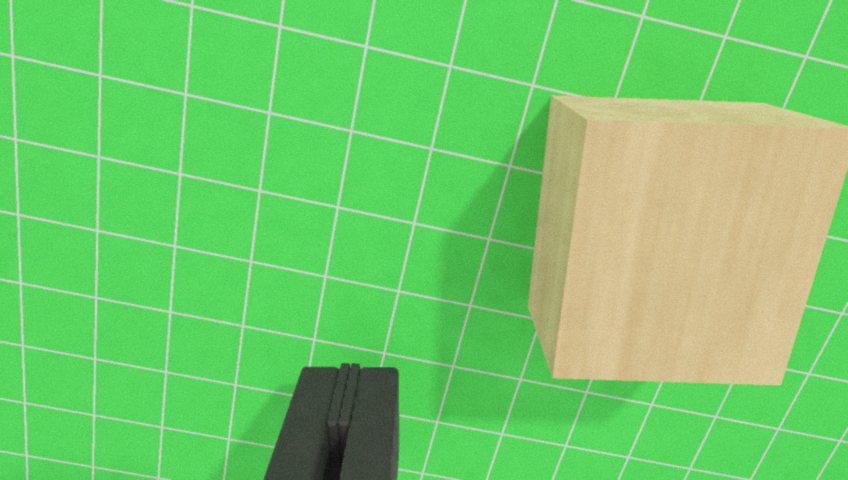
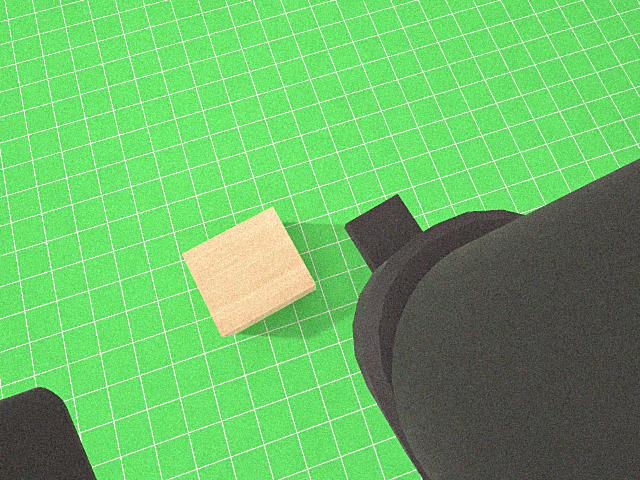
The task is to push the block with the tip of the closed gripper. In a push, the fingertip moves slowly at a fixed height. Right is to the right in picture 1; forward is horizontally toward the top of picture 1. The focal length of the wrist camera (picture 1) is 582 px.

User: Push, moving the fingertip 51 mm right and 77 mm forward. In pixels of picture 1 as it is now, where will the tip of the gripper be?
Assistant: (618, 45)

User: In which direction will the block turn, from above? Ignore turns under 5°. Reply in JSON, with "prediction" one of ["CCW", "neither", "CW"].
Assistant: {"prediction": "CW"}
